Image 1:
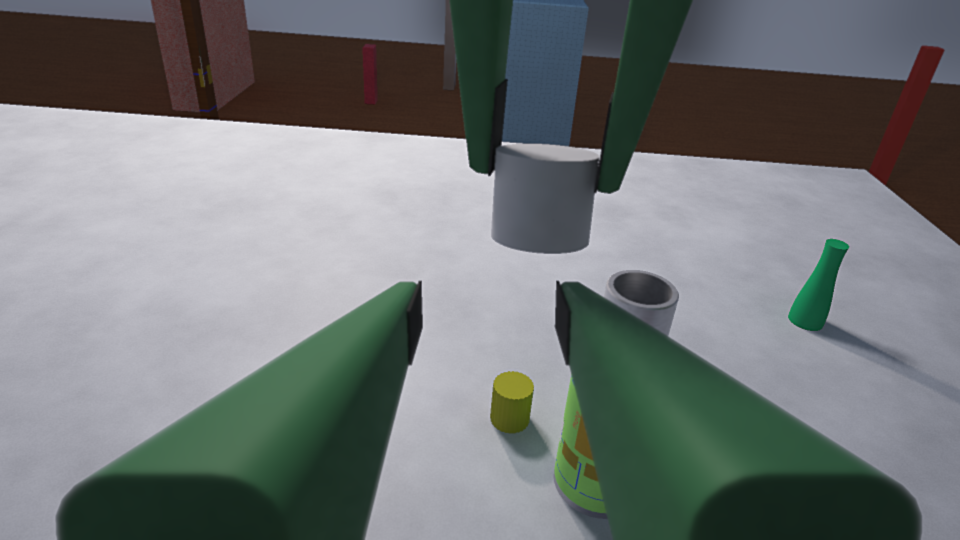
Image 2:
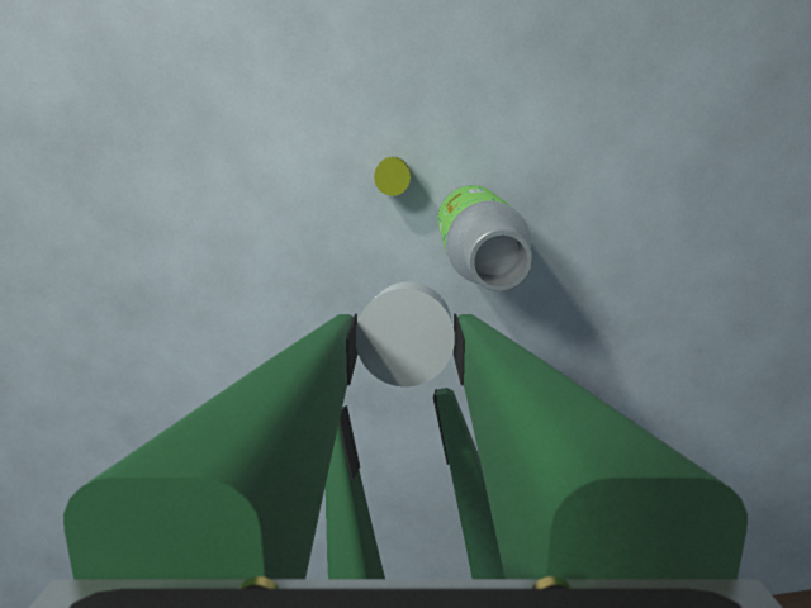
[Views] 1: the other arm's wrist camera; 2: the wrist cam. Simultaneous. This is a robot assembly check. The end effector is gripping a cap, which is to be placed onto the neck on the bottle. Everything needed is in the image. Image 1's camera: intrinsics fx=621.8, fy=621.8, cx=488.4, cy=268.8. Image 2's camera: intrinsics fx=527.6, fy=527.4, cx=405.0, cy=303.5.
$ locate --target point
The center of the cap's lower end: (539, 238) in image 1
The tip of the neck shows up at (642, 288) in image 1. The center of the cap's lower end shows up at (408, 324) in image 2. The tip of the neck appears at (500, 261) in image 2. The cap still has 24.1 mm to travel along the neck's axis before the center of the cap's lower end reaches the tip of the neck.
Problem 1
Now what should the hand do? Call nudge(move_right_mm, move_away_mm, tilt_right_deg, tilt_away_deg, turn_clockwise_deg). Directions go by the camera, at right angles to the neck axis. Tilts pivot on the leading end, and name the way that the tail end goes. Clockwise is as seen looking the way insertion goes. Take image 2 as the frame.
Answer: nudge(43.4, -6.4, -1, 12, 0)

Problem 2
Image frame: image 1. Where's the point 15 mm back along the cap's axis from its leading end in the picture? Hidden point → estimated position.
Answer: (543, 195)

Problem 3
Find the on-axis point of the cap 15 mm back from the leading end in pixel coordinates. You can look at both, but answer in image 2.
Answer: (406, 330)

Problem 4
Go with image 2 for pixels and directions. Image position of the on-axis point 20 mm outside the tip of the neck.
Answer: (509, 273)

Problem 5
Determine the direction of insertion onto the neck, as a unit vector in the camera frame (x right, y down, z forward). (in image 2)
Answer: [0.00, -0.32, 0.95]

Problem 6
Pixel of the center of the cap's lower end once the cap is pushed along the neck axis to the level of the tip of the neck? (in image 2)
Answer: (408, 304)

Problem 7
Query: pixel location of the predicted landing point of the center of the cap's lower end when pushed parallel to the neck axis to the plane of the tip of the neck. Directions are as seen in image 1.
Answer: (532, 296)
